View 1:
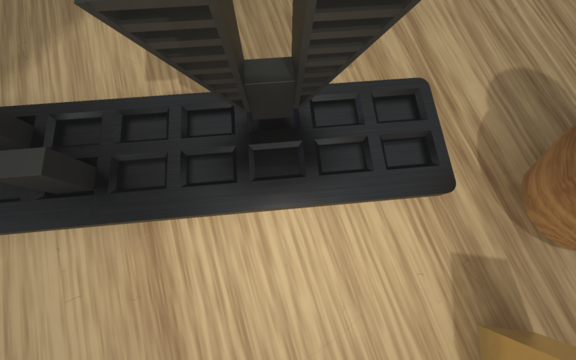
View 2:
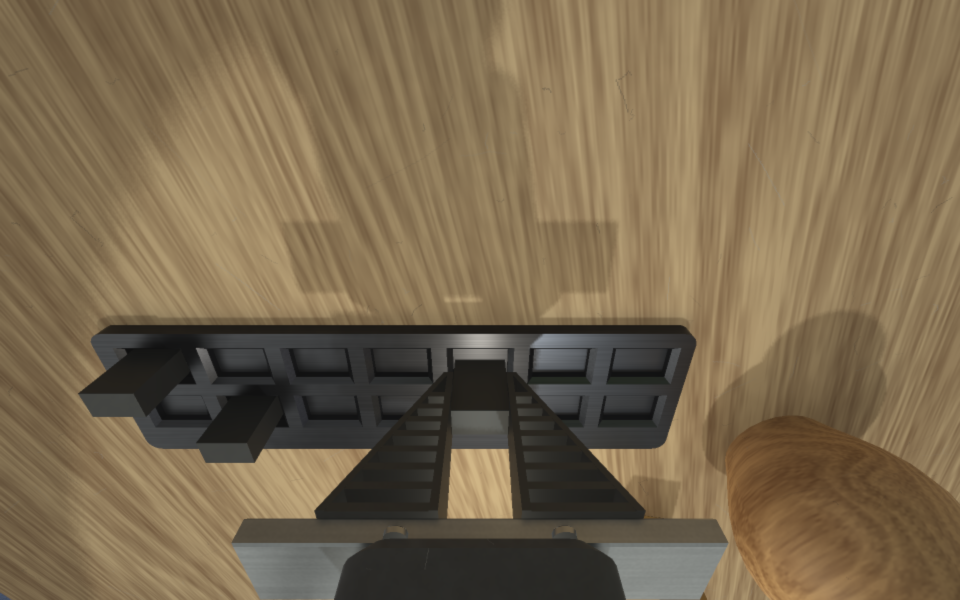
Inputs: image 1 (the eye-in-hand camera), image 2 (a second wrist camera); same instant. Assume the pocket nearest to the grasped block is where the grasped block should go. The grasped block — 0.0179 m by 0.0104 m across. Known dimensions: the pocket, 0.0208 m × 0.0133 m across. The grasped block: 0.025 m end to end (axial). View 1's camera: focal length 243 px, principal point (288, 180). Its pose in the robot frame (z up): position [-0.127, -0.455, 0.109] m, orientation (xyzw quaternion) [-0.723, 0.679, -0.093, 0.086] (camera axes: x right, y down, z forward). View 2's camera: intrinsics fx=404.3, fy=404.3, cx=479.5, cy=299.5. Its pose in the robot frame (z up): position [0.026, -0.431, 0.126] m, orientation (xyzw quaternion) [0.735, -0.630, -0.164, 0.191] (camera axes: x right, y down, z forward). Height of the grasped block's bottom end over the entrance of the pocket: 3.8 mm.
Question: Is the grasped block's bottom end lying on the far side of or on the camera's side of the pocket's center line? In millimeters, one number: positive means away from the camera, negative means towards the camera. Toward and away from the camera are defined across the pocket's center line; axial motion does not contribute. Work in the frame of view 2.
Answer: -1.1
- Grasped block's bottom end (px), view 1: (272, 108)
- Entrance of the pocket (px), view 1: (273, 114)
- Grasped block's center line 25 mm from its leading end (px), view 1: (268, 70)
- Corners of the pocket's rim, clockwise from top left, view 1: (250, 103), (293, 100), (296, 125), (251, 129)
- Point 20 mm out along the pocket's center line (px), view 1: (270, 88)
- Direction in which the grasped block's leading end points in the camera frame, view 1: [-0.02, 0.25, 0.97]
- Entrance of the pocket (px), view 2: (480, 366)
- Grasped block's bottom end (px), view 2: (480, 370)
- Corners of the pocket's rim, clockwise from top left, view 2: (451, 352), (508, 352), (507, 380), (453, 380)
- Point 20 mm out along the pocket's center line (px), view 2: (480, 404)
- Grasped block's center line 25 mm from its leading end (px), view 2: (479, 422)
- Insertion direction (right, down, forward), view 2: [0.00, -0.49, 0.87]
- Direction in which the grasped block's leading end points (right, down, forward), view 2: [0.00, -0.49, 0.87]
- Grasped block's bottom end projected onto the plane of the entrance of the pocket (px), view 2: (480, 364)
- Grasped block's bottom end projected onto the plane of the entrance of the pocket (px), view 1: (272, 112)
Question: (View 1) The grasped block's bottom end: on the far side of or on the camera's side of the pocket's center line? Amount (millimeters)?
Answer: Far side, 1.1 mm
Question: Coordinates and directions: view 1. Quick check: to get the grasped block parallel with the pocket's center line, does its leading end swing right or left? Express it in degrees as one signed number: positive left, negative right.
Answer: 0.0
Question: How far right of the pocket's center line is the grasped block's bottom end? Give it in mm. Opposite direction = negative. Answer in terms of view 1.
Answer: -0.1
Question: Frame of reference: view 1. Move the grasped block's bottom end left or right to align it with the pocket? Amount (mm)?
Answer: Right, 0.1 mm
